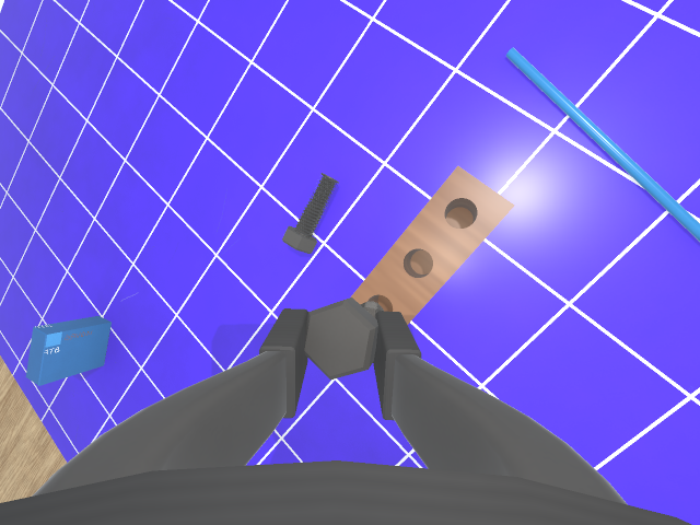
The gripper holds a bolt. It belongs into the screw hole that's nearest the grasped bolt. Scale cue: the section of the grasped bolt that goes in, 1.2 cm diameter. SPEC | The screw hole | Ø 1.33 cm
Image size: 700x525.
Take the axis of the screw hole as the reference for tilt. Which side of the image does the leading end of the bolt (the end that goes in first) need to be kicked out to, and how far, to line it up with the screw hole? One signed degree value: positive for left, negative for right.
-3°
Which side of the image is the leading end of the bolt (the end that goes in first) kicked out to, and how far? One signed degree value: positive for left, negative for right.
3°
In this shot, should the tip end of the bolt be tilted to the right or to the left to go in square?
It should be tilted to the right.
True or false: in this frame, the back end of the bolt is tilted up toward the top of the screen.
True
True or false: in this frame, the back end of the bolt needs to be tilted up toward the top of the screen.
False
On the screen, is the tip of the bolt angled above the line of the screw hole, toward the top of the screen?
No
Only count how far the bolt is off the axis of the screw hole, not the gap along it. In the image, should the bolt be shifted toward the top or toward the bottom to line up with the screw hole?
Toward the bottom
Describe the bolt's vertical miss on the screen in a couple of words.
Too far up
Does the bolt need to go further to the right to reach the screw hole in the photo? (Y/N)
N
